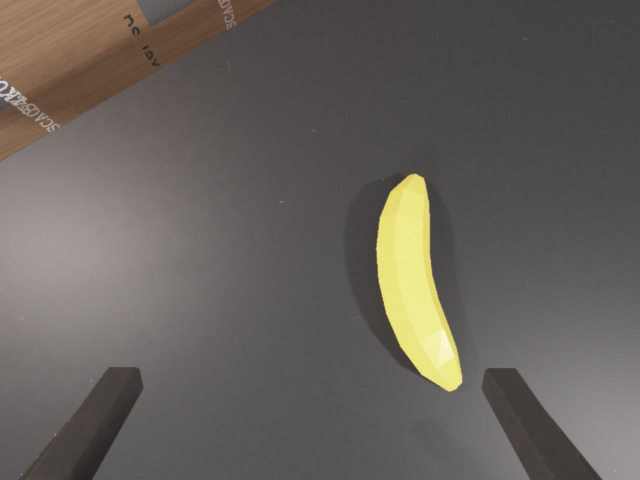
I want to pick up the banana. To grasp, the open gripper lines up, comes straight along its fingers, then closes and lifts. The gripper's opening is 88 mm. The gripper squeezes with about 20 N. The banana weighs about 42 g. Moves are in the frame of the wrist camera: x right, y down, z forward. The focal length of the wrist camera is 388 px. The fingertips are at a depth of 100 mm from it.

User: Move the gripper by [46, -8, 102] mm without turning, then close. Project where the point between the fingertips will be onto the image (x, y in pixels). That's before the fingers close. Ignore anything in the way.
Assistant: [405, 292]

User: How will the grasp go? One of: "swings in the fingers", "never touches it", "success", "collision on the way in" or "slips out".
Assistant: success

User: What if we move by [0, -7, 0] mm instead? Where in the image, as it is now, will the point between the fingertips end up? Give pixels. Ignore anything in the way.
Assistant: [311, 351]

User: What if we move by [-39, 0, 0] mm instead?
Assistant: [162, 377]
